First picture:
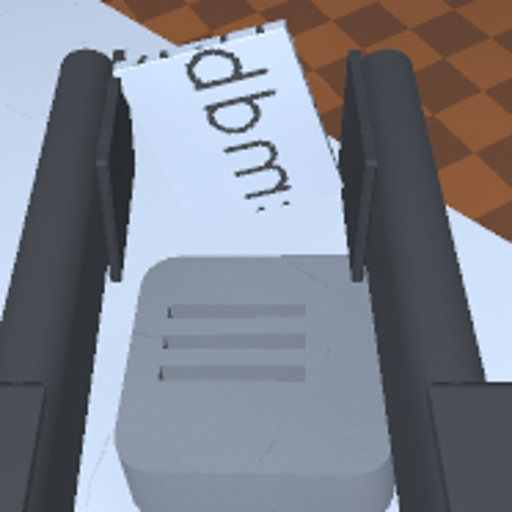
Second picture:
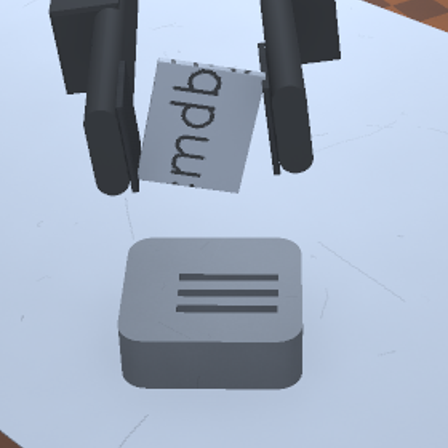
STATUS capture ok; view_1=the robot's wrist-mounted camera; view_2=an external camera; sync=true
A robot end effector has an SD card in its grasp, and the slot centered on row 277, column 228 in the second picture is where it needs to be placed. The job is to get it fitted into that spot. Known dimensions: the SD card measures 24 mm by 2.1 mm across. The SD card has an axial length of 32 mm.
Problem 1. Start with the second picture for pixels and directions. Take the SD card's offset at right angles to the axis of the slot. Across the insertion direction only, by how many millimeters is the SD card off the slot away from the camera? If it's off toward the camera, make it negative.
-6 mm
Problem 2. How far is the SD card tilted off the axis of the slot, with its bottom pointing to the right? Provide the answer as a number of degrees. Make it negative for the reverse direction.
-12
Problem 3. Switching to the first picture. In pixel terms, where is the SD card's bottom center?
[267, 204]
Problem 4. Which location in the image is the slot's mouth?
[231, 373]
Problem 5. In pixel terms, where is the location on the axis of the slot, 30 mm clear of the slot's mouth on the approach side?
[211, 255]
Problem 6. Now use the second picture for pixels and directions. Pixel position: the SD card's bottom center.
[187, 184]
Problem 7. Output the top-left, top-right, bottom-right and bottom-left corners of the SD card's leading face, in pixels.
[136, 174], [238, 188], [238, 193], [136, 180]
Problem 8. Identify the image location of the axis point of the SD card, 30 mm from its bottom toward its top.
[210, 74]
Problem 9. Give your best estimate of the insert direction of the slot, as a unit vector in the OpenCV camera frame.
[0.05, 0.84, 0.55]
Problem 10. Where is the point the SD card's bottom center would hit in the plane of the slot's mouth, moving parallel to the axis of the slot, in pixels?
[193, 294]
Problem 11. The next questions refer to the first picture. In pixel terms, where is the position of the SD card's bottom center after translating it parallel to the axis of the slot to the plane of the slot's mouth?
[283, 337]
